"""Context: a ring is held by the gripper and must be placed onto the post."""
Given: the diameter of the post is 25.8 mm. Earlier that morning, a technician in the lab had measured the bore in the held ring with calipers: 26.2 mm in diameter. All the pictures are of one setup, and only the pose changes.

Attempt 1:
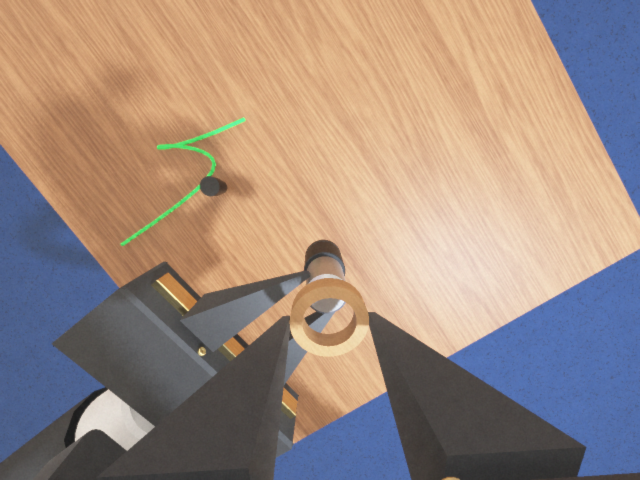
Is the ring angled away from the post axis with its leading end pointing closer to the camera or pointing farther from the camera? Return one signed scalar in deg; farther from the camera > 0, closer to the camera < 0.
0
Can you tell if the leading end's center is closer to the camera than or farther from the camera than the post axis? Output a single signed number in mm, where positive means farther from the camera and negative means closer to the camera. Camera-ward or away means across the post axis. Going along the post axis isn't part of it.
0.0
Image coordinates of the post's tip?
(326,295)
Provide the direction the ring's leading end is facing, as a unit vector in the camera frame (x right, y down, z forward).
[-0.04, -0.25, 0.97]

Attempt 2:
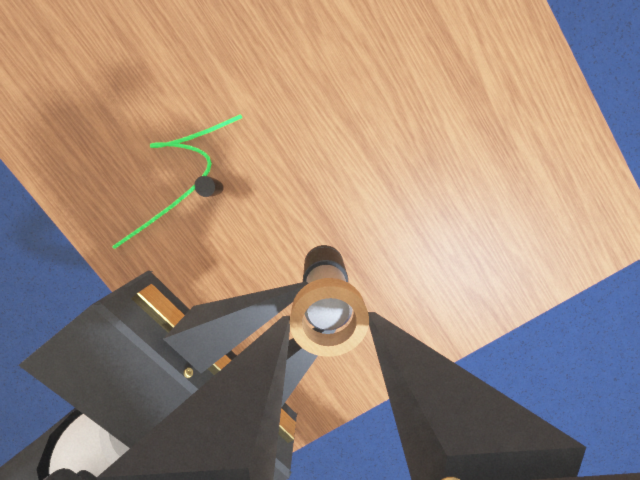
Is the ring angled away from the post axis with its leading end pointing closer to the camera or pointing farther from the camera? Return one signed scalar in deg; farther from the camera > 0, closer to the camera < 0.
0
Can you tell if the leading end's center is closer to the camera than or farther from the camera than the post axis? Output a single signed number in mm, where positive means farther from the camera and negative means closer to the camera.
0.0
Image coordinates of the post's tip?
(328,311)
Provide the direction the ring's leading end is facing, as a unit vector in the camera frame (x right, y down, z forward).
[-0.04, -0.25, 0.97]

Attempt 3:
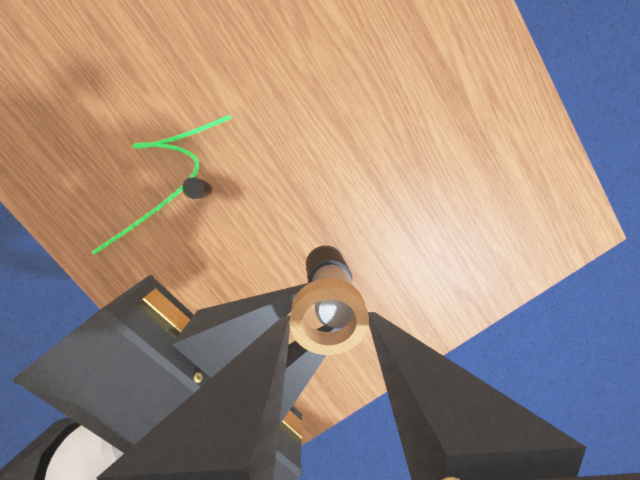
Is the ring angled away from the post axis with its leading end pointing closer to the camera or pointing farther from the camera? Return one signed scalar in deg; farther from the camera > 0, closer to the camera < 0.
-3
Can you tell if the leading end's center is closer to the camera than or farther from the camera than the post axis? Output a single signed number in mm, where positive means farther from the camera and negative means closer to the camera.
-2.7
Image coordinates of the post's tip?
(339,309)
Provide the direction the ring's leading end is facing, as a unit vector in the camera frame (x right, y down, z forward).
[-0.03, -0.32, 0.95]

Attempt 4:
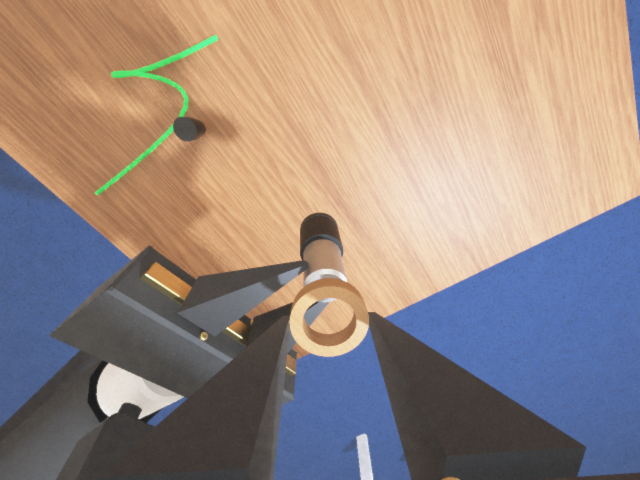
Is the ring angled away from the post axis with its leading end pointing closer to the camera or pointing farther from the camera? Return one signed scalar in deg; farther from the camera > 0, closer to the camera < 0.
17
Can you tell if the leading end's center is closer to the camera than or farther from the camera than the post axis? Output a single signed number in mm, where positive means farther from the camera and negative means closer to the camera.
0.1
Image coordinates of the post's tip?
(325,288)
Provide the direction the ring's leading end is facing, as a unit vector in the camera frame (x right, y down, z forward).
[-0.04, -0.25, 0.97]
